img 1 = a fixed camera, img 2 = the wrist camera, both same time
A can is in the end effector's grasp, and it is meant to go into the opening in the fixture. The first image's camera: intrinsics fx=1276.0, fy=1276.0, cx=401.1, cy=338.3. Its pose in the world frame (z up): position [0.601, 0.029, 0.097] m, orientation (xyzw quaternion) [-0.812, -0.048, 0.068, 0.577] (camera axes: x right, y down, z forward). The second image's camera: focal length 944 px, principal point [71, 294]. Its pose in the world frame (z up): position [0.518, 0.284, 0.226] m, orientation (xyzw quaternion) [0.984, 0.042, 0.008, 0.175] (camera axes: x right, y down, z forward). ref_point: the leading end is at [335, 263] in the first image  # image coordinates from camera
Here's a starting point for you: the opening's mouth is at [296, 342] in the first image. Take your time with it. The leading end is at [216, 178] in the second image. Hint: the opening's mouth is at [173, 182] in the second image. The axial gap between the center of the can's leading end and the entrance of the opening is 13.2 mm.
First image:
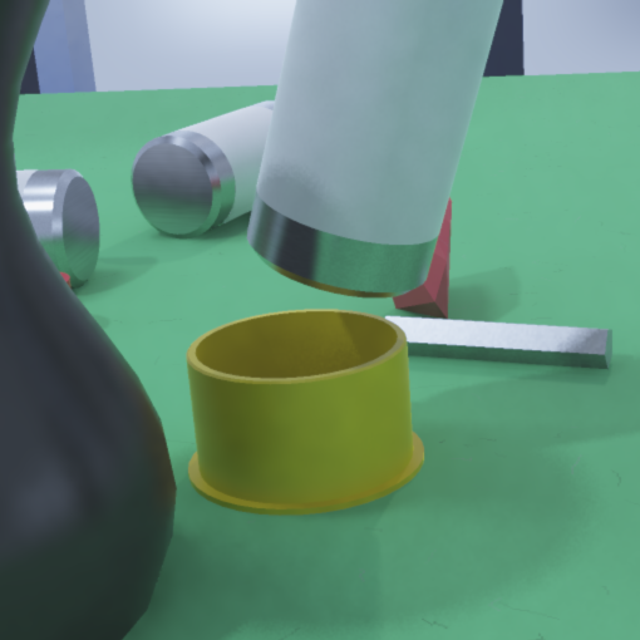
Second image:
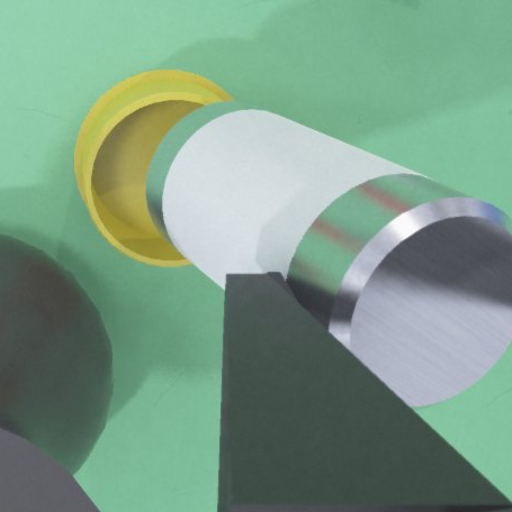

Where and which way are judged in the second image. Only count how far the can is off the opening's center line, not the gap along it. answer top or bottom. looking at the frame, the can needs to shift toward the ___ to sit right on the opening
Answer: bottom
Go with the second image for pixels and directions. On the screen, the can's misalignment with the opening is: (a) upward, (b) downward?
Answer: (a) upward
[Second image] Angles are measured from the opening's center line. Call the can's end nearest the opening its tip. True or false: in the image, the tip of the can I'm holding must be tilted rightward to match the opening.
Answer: True
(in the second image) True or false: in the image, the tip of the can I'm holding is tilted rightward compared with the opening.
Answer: False
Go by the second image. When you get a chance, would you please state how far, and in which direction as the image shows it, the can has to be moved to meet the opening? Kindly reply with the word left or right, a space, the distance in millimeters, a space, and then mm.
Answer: left 7 mm
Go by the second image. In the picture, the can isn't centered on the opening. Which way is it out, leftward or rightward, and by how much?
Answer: Rightward, 7 mm
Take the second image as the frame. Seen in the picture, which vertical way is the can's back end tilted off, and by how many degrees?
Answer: Down, 3°
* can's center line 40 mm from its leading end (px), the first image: [389, 43]
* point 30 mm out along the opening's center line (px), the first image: [282, 176]
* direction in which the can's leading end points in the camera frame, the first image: [-0.24, 0.89, 0.38]
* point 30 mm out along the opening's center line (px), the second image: [189, 219]
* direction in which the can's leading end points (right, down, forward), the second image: [-0.30, -0.37, 0.88]
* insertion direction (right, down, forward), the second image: [0.00, -0.34, 0.94]
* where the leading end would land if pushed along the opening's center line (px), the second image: [207, 165]
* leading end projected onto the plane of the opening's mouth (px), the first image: [340, 333]
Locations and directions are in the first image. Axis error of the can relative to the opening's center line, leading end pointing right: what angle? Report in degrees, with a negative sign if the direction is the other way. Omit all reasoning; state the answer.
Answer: -17
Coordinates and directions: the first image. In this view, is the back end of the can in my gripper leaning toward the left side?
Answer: No
